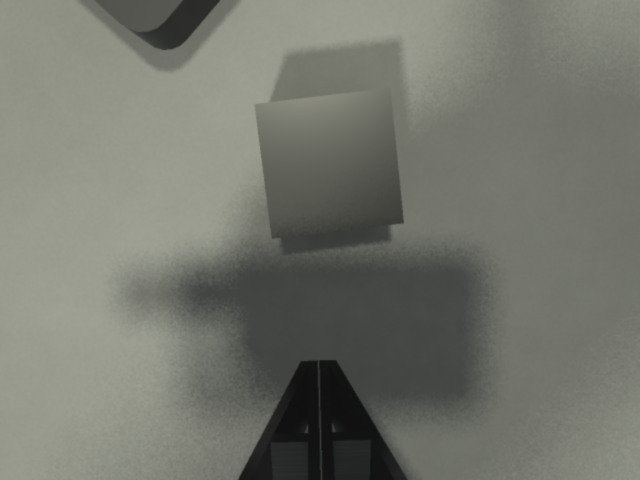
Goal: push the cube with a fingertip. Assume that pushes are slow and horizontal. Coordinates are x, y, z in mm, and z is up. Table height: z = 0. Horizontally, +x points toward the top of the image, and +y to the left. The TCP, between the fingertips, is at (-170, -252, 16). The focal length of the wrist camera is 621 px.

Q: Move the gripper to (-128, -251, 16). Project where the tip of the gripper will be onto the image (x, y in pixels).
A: (312, 190)

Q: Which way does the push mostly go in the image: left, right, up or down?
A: up

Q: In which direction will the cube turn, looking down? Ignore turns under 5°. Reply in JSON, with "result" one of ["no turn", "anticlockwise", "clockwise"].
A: {"result": "clockwise"}
